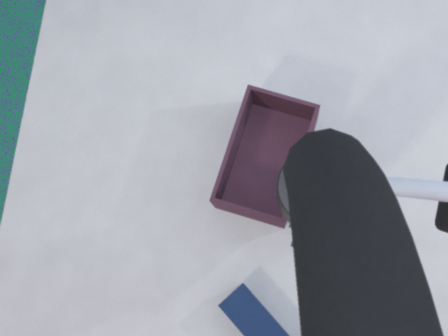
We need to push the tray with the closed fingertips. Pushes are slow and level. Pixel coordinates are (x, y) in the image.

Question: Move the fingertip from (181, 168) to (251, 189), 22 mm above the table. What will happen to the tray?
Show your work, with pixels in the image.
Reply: In the image, it goes mostly right.
The center of mass is at (266, 159).
The push's line passes below the center of mass.
Pushing right, below the center of mass, turns it counterclockwise.
Answer: It slides, and turns counterclockwise by about 20° (seen from above).
